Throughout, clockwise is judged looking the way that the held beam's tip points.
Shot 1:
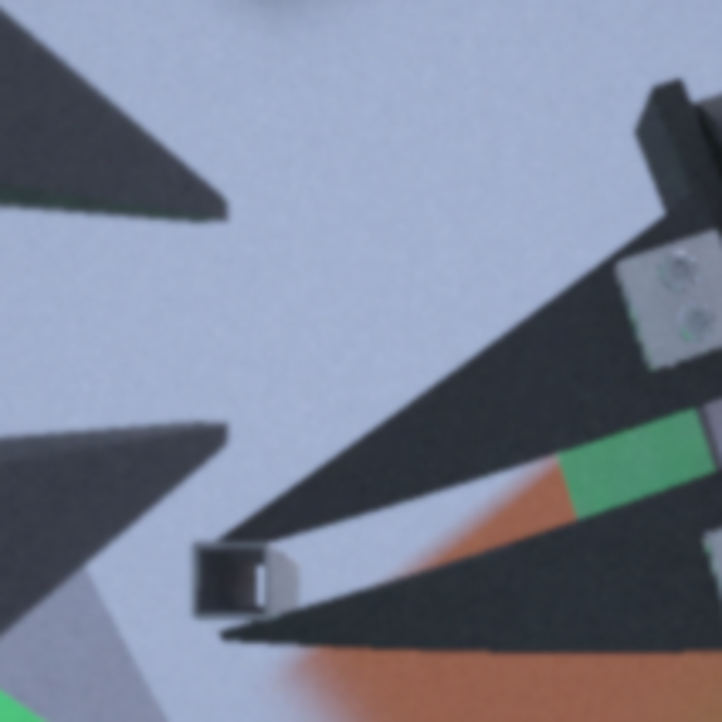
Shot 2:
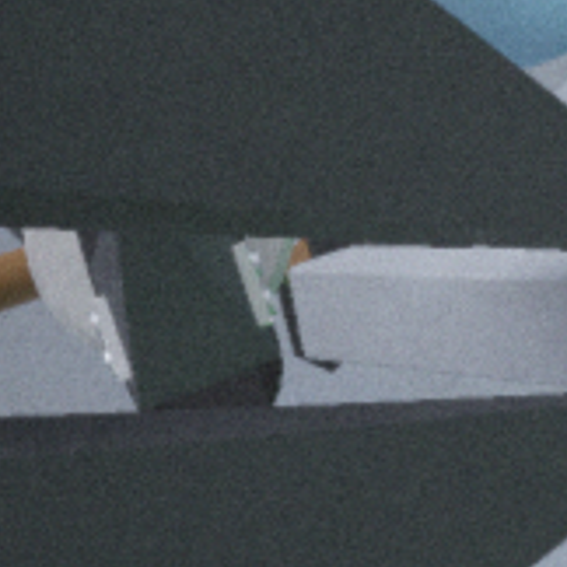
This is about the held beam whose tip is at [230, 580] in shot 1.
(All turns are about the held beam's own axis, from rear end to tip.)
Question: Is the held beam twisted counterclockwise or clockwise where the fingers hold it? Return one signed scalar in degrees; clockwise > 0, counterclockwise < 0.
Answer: -17
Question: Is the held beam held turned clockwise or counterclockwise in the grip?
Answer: Counterclockwise
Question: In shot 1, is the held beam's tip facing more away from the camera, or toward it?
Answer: Toward
